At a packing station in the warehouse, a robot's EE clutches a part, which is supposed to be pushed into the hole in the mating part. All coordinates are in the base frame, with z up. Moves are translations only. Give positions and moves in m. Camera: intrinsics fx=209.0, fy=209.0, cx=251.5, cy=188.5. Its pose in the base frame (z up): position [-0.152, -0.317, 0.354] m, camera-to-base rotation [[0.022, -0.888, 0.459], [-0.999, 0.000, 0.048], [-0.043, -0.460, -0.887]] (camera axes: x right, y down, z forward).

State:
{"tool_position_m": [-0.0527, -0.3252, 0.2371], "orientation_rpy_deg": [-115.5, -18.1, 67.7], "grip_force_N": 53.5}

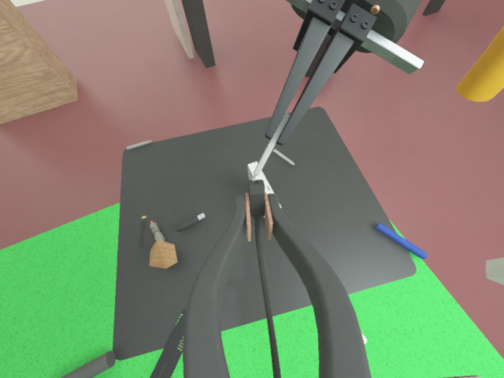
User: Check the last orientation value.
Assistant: [-115.5, -18.1, 67.7]
